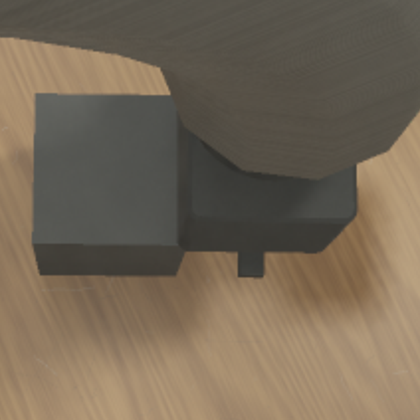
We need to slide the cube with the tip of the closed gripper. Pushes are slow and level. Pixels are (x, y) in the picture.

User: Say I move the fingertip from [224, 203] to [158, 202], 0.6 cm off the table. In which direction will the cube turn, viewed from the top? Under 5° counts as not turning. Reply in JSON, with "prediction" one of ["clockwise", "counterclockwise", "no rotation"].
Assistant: {"prediction": "no rotation"}
